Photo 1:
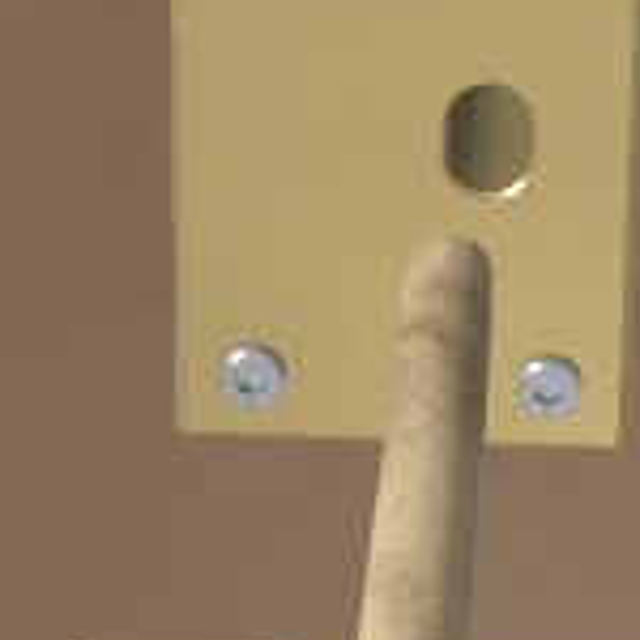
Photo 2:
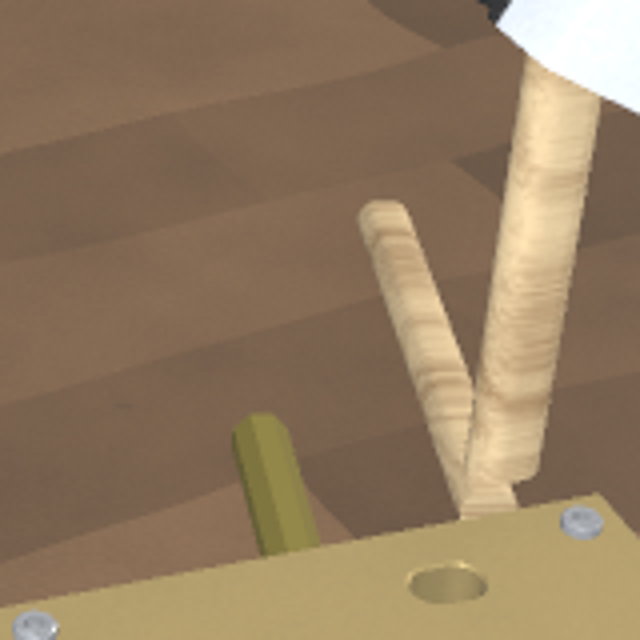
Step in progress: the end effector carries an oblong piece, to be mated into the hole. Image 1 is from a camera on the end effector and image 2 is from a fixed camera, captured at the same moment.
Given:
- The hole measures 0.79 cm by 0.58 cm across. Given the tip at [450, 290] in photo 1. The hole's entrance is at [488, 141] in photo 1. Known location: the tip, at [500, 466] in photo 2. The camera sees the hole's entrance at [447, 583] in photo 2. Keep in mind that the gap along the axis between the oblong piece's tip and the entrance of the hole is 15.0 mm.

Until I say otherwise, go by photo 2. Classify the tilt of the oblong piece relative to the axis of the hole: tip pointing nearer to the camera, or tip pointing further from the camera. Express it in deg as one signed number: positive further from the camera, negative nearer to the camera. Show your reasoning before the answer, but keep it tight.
If it were straight, the oblong piece would be seen about 56° from end-on
It's seen about 56° from end-on
Its rear end leans 56 - 56 = 0°
Final answer: 0
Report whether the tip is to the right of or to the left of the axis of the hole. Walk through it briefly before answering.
Tip at [500, 466], hole at [447, 583]
Gap along the axis ≈ 15.0 mm
Pushed straight in, it lands at [480, 588]
Its miss has a component of 33.6 px to the right
Scale that way ≈ 10.04 px/mm
Offset = 33.6 / 10.04 = 3.3 mm
Final answer: right
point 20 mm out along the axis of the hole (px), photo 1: [477, 290]
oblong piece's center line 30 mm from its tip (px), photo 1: [420, 586]
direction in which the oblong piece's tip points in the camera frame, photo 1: [0.03, -0.26, 0.96]
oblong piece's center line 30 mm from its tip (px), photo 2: [544, 197]
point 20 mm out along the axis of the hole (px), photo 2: [472, 419]
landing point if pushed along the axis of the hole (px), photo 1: [461, 178]
